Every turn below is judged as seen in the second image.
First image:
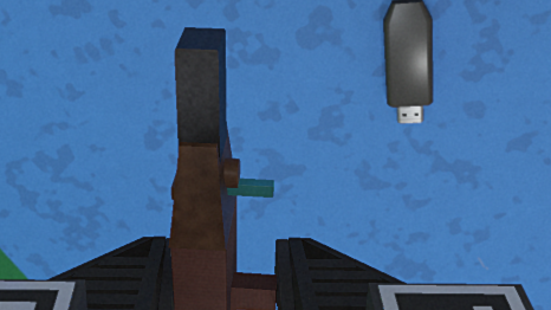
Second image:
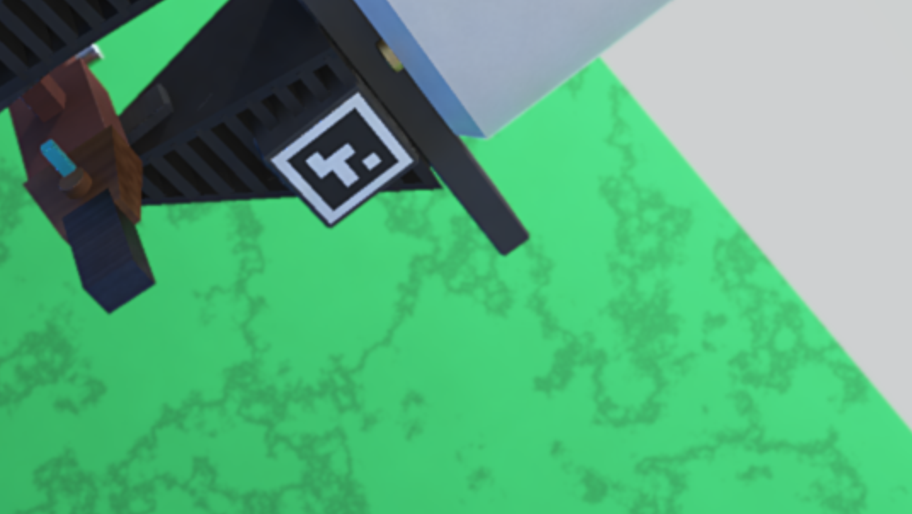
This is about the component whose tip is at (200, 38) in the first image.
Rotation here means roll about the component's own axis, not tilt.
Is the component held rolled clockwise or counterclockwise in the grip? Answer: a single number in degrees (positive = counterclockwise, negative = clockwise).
-6

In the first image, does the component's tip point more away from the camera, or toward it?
toward

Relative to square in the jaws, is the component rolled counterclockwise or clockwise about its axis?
clockwise
